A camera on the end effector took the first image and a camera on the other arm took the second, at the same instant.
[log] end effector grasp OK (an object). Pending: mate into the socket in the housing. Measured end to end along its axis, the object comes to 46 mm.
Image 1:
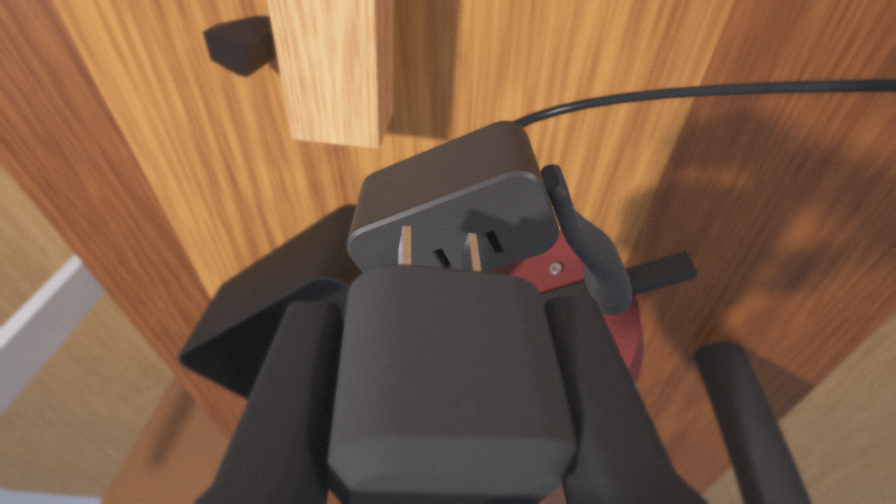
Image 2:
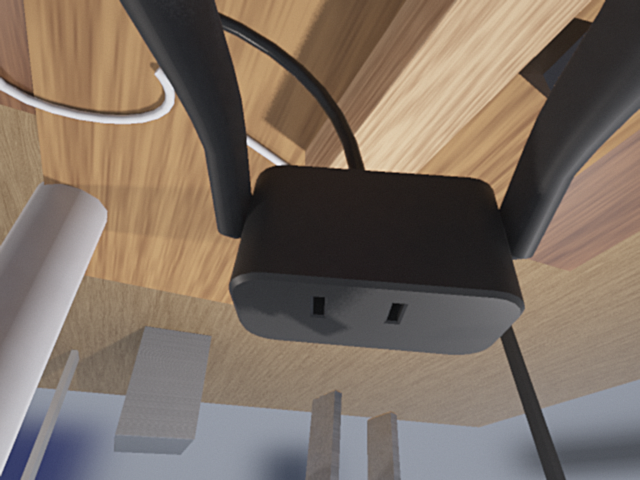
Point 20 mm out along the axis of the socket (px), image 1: [473, 317]
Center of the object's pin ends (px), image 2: [355, 405]
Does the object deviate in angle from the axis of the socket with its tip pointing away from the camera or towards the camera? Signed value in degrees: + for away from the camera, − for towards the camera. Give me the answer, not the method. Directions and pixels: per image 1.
-6
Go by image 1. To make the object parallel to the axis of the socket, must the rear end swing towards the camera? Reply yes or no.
Yes
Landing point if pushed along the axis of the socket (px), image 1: [437, 207]
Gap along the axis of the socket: 11.1 mm
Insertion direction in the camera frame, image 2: [0.08, -0.79, 0.60]
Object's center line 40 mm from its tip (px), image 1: [448, 451]
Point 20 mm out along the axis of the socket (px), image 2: [353, 446]
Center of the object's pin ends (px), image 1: [436, 239]
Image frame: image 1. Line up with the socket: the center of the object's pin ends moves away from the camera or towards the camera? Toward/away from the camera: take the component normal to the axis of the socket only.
Away
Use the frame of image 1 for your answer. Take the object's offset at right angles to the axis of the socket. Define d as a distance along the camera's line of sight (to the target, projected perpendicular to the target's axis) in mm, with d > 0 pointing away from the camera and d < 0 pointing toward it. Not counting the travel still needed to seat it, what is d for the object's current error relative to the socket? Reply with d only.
-13.1
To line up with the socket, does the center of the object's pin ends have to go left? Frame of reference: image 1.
No
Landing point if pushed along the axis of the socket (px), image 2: [356, 345]
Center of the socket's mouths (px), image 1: [468, 252]
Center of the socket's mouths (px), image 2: [356, 310]
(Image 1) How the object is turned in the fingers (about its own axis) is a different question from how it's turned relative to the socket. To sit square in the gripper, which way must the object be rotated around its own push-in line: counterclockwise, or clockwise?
It must be rotated counterclockwise, by 12 degrees.
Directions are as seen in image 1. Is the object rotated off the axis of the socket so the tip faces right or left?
Left
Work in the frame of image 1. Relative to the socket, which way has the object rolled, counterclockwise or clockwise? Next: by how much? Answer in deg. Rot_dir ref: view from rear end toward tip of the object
Clockwise, 35°
